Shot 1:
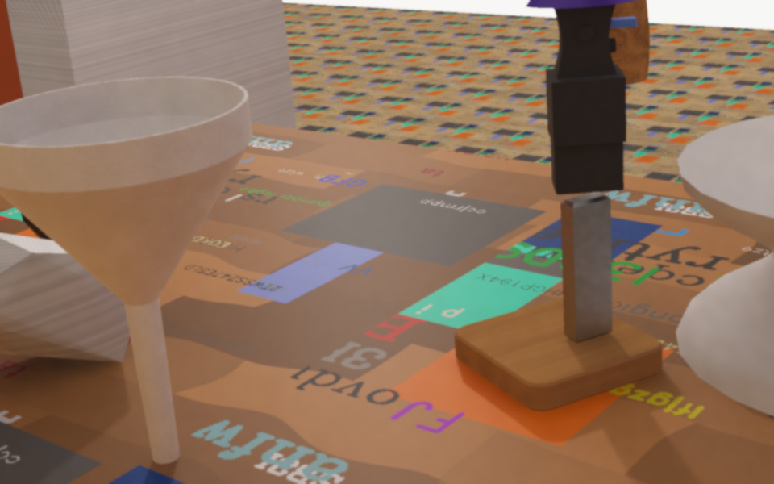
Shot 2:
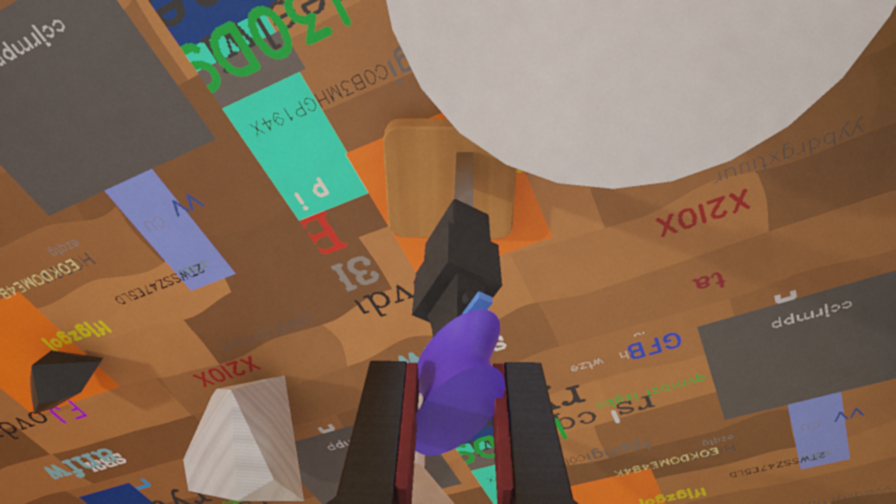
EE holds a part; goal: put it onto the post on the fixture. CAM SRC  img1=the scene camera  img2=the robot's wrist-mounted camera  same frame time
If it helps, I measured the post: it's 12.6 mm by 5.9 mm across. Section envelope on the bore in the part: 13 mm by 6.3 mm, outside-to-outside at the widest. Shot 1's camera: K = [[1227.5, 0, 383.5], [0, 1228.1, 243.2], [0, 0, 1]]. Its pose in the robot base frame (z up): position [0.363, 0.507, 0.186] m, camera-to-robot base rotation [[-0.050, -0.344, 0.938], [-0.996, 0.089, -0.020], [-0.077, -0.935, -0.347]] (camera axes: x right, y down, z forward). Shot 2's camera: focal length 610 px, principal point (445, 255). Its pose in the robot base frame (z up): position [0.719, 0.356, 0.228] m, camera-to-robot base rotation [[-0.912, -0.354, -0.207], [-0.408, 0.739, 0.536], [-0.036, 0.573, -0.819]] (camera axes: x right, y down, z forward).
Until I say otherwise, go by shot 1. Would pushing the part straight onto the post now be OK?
No. Twist the part 28 degrees counterclockwise, as seen from its tail end. Shift the part 0.6 mm left and 2.8 mm toward the camera. Then slide it straight on.

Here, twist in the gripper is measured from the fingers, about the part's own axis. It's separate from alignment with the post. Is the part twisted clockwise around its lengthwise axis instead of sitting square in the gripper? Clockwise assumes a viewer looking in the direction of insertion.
yes

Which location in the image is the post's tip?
(585, 197)

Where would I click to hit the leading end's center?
(587, 186)

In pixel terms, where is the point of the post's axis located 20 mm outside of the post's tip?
(583, 126)

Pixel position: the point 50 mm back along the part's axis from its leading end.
(583, 4)

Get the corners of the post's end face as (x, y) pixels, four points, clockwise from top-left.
(565, 199), (596, 191), (605, 195), (573, 203)

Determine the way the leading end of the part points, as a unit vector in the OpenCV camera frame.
[0.08, 0.93, 0.37]

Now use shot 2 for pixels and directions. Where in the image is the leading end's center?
(456, 229)

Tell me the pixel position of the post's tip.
(463, 231)

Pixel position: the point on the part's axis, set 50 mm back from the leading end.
(455, 353)

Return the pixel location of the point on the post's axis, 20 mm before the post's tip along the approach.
(462, 272)

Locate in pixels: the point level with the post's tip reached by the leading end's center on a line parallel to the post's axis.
(456, 225)

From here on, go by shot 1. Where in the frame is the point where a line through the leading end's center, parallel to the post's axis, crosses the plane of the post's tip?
(587, 194)

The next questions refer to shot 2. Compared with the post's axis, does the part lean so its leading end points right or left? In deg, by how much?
left, 1 degree

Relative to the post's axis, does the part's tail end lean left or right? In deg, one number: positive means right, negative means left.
1
